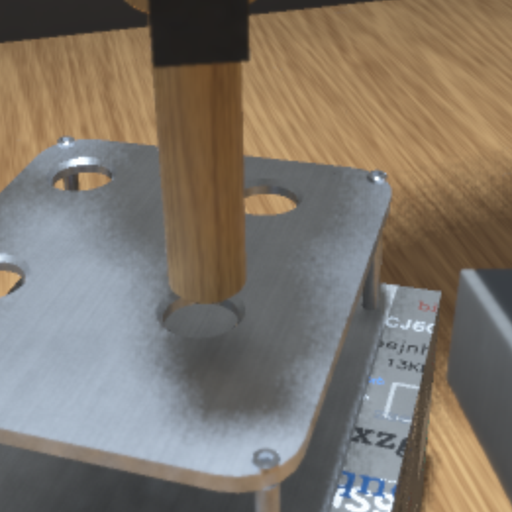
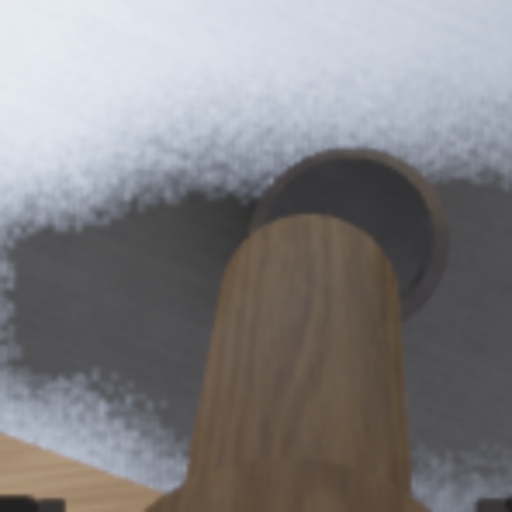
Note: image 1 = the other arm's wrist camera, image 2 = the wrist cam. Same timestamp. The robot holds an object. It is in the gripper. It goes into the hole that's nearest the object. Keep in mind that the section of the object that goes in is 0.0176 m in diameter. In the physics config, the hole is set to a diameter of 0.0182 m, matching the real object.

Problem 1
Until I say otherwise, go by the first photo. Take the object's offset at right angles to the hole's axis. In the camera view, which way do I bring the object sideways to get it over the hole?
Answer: To the left
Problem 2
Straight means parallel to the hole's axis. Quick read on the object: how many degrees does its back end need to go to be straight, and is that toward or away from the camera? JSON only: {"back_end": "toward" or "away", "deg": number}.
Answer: {"back_end": "away", "deg": 4}
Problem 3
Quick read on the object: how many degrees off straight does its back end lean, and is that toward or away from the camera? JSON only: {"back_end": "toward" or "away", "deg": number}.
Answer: {"back_end": "toward", "deg": 4}
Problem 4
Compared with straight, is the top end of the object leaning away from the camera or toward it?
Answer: Toward
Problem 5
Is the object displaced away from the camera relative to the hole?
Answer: No
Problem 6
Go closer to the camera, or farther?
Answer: Farther.
